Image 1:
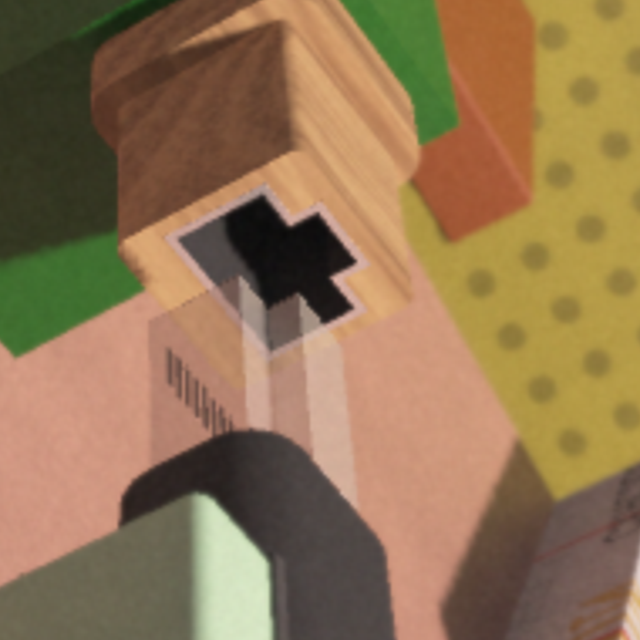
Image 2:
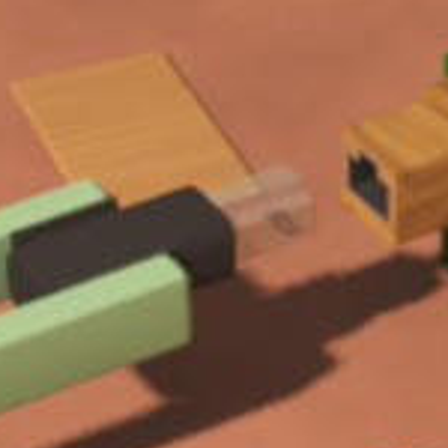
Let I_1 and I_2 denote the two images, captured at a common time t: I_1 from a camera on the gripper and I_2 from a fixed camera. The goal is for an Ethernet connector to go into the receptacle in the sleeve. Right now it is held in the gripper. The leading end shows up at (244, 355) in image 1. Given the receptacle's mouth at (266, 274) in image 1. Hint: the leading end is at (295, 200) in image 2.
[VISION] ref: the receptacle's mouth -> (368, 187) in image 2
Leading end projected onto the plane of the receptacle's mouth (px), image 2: (356, 178)
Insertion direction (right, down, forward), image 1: [-0.03, -0.53, 0.85]
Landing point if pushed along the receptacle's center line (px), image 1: (238, 243)
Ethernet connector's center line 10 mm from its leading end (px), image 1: (250, 467)

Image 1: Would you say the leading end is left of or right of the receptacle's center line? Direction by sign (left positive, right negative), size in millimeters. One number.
1.8
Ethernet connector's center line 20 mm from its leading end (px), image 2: (184, 239)

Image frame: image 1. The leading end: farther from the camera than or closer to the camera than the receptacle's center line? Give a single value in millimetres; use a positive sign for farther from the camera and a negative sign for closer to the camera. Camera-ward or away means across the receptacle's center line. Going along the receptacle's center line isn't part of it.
-2.8

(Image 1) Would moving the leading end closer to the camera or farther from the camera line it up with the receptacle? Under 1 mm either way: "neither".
Farther
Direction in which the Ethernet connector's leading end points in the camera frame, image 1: [-0.03, -0.53, 0.85]
